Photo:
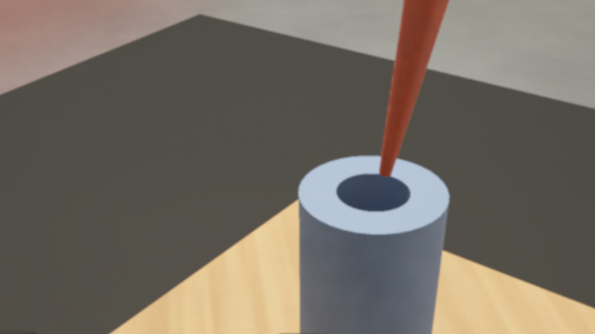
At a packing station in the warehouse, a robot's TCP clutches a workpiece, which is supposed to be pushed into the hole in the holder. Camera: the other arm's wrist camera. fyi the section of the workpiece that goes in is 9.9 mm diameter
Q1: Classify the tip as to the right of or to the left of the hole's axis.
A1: Right
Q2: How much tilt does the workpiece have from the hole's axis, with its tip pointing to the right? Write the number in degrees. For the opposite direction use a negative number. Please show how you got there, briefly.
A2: Tip at [384, 173]
20 mm back along its center line: [414, 49]
If it were straight, that would be at [393, 50]
The difference has a component of 21.3 px to the right
At about 7.1 px/mm, that's 21.3 / 7.1 = 3.0 mm
Its upper end leans asin(3.0 / 20) = 9° that way, so its tip points to the left
Answer: -9
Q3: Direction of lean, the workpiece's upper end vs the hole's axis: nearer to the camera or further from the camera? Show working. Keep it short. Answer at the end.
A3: If it were straight, the workpiece would be seen about 60° from end-on
It's seen about 65° from end-on
Its upper end leans 65 - 60 = 5° further from the camera, so its tip points nearer to the camera
Answer: Further
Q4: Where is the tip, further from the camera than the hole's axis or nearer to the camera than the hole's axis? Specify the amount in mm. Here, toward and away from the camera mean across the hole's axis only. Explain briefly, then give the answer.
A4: Tip at [384, 173], hole at [373, 191]
Gap along the axis ≈ 11.6 mm
Pushed straight in, it lands at [380, 234]
Its miss has a component of 42.3 px nearer to the camera
Scale that way ≈ 3.12 px/mm
Offset = 42.3 / 3.12 = 13.6 mm
Answer: 13.6 mm nearer
